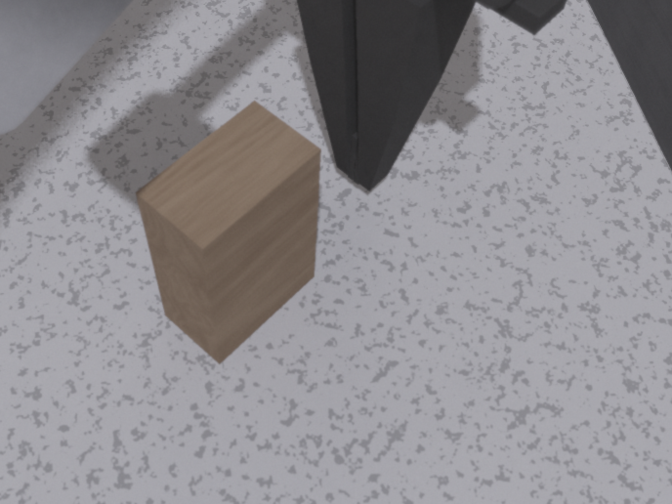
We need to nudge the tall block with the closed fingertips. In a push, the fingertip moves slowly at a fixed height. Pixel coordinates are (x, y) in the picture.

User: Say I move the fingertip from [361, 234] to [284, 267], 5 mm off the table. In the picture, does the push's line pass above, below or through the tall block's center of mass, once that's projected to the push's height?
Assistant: Through it

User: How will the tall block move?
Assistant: It slides along with almost no turn.
